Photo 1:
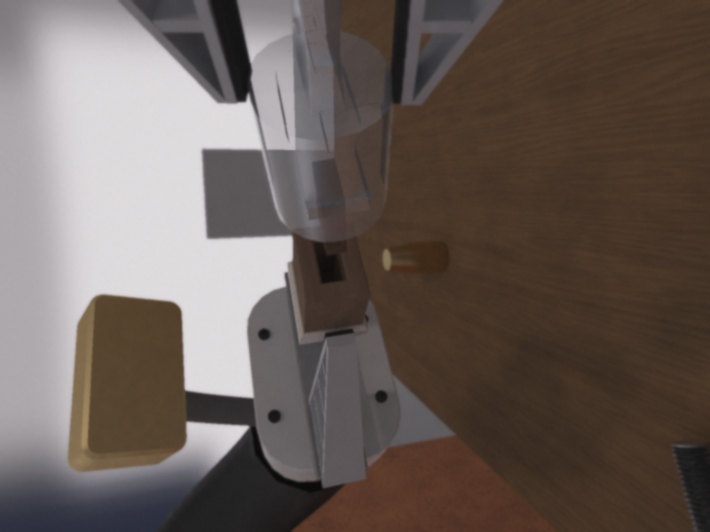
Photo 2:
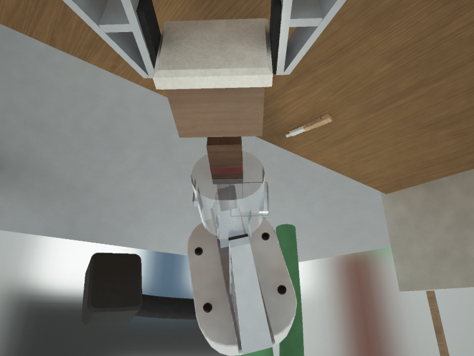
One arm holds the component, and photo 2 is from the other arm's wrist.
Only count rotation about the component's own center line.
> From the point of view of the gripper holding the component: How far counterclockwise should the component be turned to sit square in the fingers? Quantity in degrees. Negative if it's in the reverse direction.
-13

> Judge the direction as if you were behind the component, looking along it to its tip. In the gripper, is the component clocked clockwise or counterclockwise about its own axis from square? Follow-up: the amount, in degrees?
13° counterclockwise

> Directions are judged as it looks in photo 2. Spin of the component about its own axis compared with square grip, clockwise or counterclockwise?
Clockwise

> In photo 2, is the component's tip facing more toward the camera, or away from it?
Toward
